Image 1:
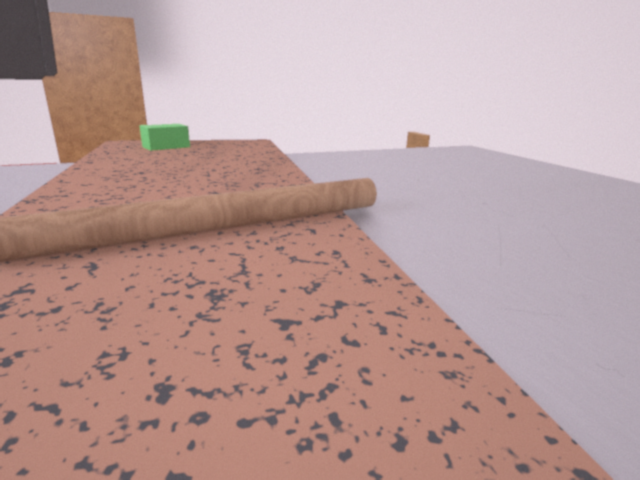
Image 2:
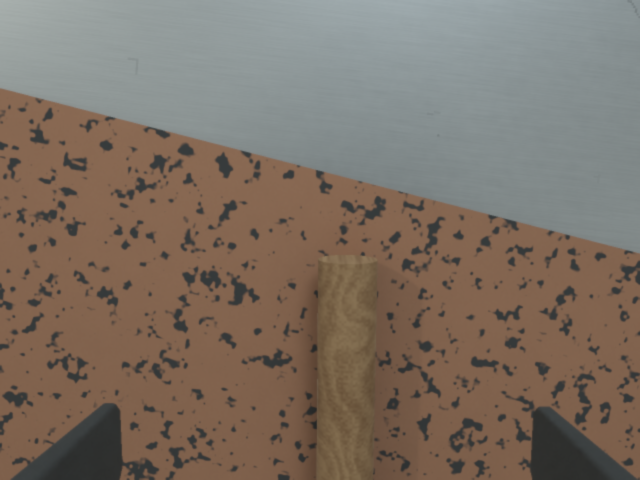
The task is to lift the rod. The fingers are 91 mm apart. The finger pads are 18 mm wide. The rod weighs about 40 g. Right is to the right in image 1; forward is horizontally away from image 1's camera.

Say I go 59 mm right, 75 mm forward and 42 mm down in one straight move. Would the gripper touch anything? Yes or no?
No
